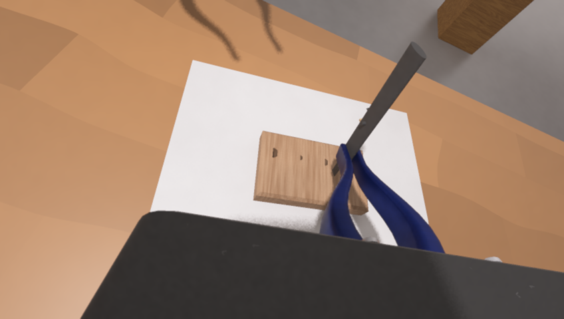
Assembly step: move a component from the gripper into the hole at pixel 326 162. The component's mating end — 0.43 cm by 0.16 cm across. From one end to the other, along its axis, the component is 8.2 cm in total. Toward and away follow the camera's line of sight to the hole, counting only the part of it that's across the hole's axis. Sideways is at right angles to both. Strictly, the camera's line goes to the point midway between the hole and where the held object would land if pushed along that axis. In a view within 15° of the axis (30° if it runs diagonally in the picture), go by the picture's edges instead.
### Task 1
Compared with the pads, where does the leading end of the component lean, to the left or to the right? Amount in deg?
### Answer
Left, 1°
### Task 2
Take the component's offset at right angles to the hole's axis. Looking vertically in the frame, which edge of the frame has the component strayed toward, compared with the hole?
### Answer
The bottom edge
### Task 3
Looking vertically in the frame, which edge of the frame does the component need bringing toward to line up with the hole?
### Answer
The top edge
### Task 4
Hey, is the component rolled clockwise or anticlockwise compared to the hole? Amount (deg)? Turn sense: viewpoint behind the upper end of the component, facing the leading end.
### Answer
Unclear from this view: somewhere between 3° anticlockwise and 44° anticlockwise. I'd look again from closer, or from another side.
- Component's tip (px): (334, 173)
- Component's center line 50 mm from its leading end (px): (375, 113)
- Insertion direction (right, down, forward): [-0.29, 0.43, 0.85]
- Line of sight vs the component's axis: 40°
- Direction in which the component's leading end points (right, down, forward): [-0.22, 0.57, 0.79]
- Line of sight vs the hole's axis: 36°
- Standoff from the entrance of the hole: 6 mm
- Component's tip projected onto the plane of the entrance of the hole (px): (329, 176)
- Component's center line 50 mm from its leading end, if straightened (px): (384, 127)
